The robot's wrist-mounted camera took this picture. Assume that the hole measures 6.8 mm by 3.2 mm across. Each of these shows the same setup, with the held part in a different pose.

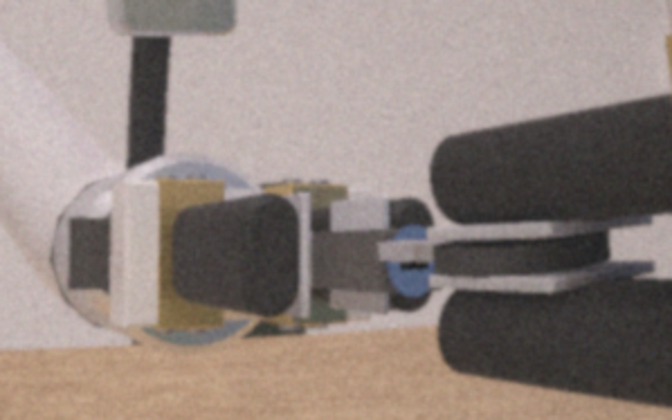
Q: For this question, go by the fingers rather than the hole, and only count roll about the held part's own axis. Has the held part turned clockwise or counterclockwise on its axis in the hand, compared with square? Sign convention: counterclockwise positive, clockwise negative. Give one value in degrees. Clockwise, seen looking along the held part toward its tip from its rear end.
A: 3
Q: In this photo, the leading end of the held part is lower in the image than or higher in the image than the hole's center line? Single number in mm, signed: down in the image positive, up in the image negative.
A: -2
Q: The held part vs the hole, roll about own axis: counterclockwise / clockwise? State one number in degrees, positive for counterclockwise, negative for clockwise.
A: 7
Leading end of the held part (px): x=378, y=251

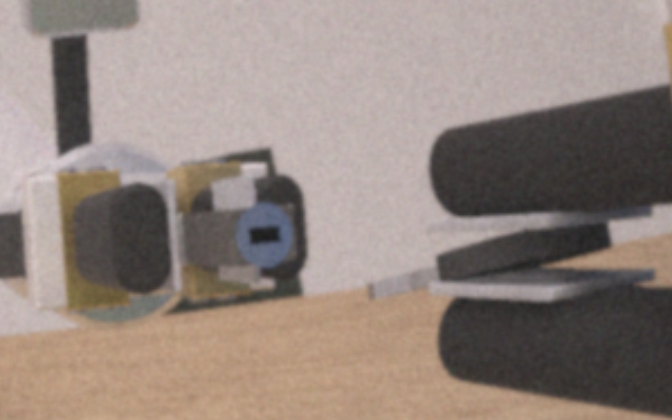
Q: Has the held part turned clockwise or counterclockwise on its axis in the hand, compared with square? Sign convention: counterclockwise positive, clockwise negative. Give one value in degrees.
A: -1
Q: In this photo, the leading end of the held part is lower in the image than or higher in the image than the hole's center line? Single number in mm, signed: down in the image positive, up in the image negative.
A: 10
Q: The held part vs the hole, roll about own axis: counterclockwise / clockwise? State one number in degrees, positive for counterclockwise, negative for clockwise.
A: -1
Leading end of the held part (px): x=371, y=291

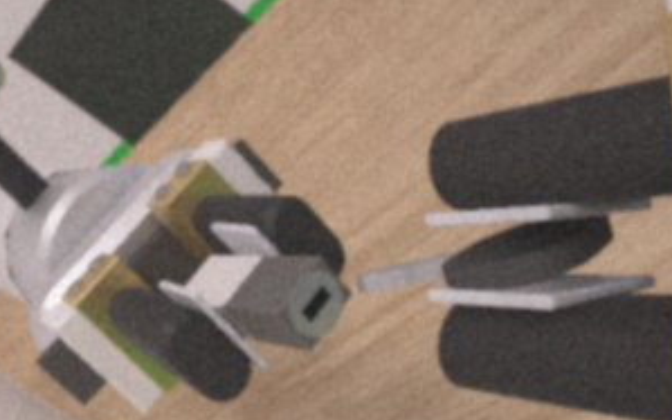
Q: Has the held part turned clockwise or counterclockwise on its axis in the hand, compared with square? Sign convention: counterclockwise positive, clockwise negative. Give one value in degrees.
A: 14
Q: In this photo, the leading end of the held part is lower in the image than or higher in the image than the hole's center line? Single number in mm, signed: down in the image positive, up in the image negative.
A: -4
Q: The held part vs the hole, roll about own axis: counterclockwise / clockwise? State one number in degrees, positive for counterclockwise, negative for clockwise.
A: -29
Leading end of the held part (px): x=359, y=282

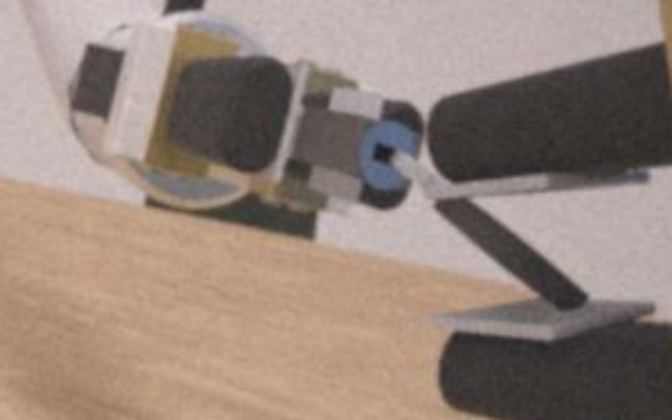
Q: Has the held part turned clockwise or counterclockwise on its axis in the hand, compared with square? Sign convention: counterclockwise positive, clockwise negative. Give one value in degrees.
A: -30
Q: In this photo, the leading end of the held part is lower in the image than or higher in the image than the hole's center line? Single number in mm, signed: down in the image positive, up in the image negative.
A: 0
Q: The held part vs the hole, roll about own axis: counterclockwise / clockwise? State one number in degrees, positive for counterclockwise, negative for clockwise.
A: -13
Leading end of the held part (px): x=397, y=157

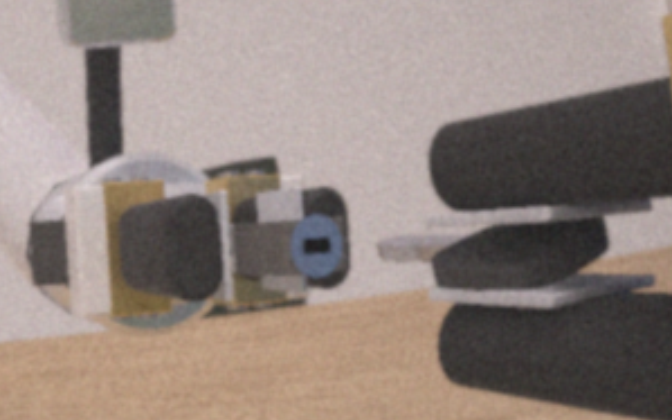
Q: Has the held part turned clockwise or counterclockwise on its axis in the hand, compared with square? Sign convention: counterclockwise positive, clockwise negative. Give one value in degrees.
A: 16
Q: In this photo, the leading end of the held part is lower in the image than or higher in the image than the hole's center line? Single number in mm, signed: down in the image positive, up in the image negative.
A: 1
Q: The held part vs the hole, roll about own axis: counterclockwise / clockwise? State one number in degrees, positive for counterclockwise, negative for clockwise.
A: 16
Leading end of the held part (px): x=382, y=248

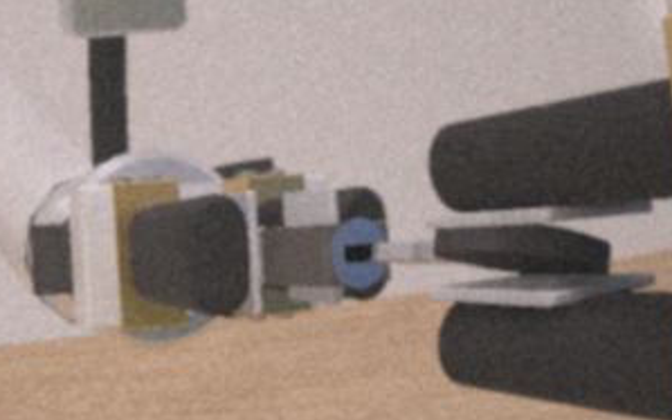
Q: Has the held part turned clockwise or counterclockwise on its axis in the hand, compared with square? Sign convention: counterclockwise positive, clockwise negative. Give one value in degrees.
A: -13
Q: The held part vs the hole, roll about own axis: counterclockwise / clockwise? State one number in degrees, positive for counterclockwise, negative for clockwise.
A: -13
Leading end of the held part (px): x=377, y=253

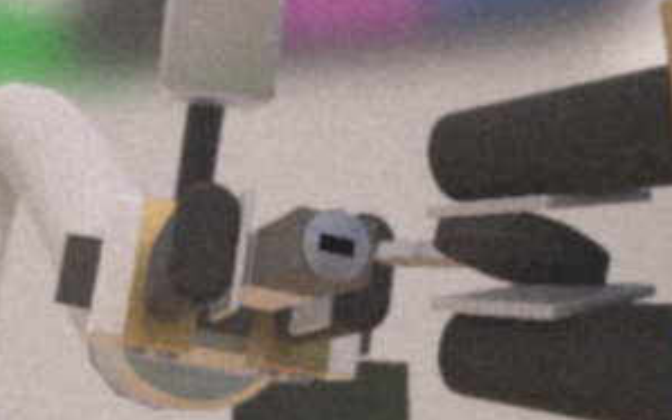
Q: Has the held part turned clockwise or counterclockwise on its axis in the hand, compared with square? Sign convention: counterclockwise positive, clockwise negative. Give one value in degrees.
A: -24
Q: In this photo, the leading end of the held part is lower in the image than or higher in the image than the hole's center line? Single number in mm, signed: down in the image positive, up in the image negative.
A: 4
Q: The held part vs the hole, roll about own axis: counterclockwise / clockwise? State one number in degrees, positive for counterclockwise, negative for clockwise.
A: -8
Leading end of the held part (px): x=379, y=253

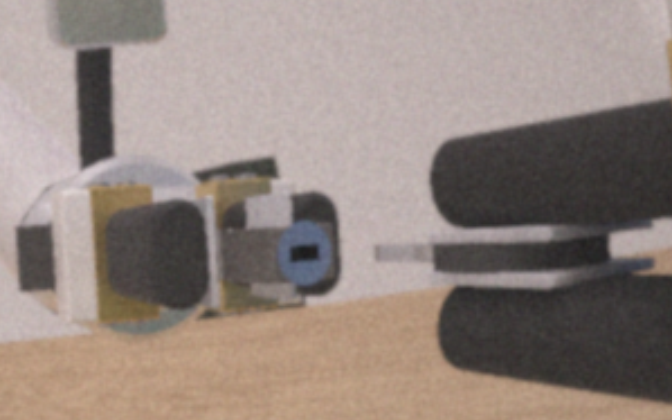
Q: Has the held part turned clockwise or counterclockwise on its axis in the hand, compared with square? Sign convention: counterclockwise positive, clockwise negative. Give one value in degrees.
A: 0
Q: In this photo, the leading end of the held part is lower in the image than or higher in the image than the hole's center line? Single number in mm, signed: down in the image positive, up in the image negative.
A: 0
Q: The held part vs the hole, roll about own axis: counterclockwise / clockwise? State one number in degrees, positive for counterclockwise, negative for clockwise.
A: 0
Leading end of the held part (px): x=378, y=252
